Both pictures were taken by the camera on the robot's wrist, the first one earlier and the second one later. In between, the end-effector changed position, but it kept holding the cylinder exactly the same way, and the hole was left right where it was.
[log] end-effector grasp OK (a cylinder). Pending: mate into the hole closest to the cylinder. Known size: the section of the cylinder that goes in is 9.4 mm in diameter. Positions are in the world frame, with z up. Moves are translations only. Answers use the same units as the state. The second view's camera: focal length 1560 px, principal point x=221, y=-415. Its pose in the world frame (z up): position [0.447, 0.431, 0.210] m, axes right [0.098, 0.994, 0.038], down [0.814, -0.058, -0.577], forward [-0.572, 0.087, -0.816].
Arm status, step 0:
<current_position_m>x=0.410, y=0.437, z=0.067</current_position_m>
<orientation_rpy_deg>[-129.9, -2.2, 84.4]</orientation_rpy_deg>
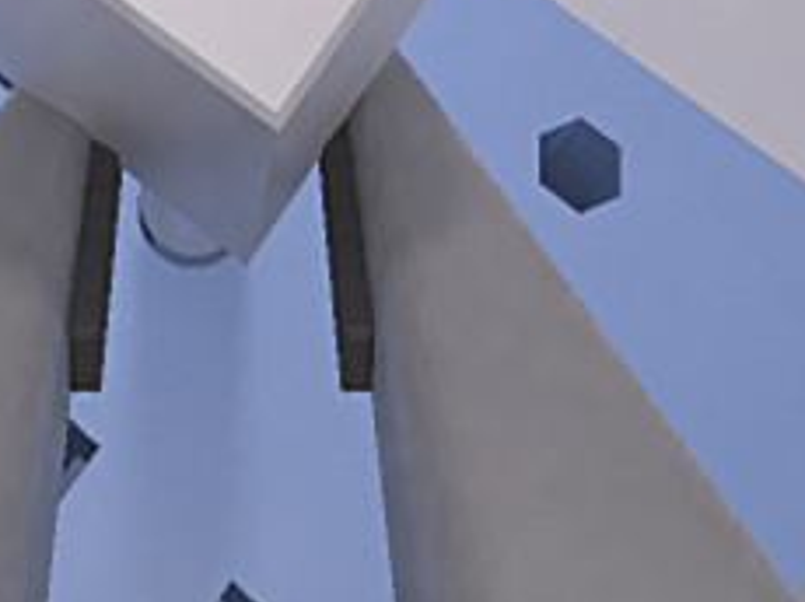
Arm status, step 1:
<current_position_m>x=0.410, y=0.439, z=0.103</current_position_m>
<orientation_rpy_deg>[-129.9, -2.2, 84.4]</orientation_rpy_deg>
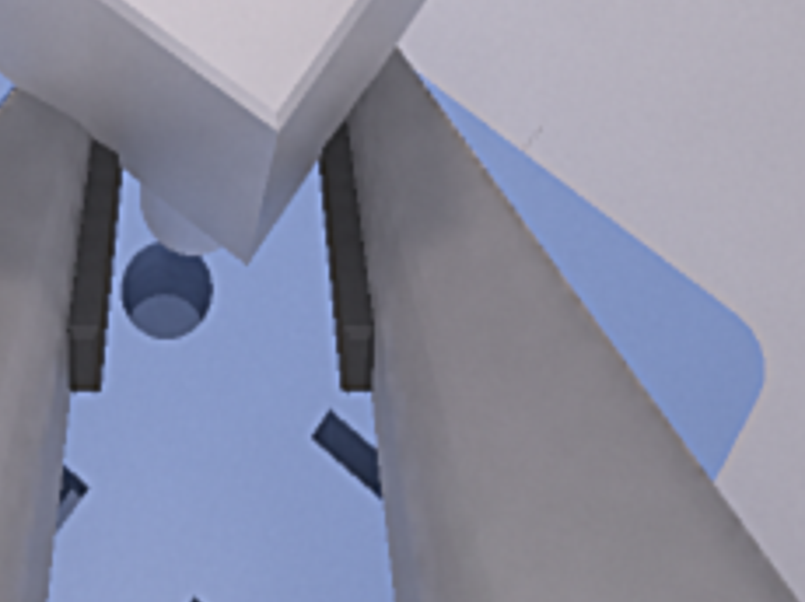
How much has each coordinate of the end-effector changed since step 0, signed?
x=0.000, y=0.002, z=0.036
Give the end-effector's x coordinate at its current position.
0.410 m
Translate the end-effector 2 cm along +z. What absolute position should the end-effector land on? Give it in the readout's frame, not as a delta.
x=0.410, y=0.439, z=0.123
